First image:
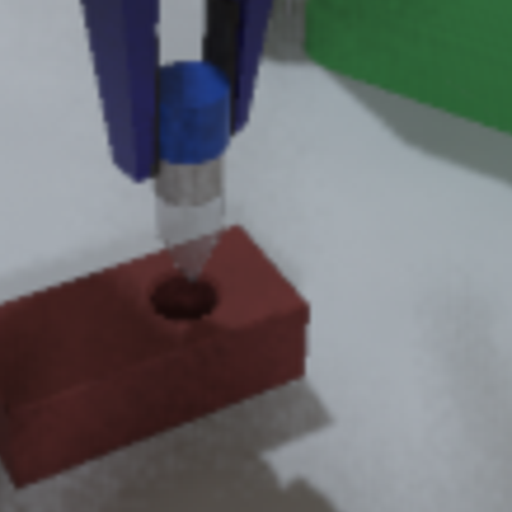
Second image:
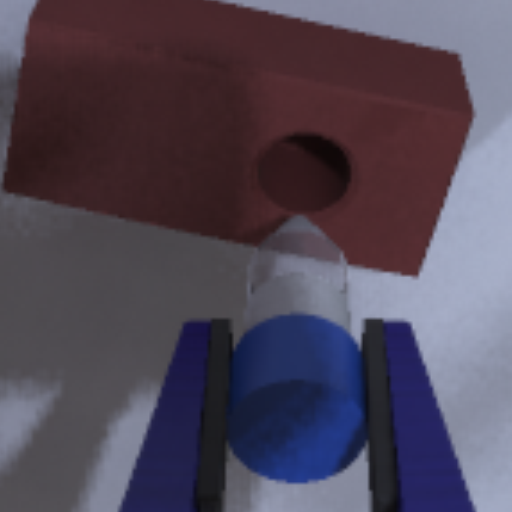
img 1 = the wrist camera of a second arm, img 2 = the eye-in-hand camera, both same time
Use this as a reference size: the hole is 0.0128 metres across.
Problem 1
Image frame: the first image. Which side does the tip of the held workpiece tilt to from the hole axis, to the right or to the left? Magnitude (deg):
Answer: right, 1°

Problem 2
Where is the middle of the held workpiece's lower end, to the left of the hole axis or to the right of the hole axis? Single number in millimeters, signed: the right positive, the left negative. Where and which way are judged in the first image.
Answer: 1

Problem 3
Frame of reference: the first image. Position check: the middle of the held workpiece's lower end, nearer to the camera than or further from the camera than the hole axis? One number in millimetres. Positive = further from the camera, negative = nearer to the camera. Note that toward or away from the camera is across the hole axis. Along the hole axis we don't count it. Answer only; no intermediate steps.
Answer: -3

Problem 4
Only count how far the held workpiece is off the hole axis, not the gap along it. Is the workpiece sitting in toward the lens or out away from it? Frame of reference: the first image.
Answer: in
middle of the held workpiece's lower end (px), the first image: (190, 273)
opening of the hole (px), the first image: (184, 294)
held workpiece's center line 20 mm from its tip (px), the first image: (188, 187)
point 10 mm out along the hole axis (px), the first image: (184, 254)
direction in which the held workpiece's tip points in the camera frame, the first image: [-0.02, 0.81, 0.58]
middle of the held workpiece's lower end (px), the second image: (298, 225)
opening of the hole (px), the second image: (304, 178)
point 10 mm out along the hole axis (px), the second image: (304, 218)
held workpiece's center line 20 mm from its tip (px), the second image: (297, 313)
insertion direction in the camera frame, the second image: [0.00, -0.36, 0.93]
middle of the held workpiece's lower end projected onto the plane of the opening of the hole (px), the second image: (298, 194)
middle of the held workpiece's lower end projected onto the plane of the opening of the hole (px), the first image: (190, 303)

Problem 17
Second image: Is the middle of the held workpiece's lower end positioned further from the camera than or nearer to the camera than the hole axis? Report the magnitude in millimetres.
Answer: further, 3 mm

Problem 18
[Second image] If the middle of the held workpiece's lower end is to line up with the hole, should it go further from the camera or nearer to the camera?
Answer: nearer
